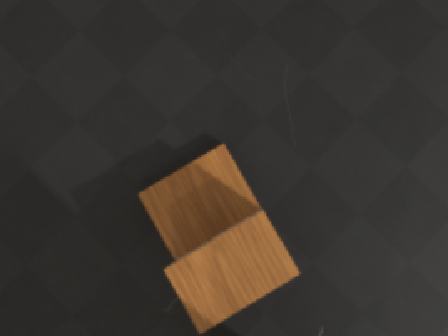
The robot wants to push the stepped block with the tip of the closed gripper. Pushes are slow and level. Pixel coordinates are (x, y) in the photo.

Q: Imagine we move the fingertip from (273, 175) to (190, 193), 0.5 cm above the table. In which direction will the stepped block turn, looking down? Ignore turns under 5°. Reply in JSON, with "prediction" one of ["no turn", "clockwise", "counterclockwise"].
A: {"prediction": "counterclockwise"}
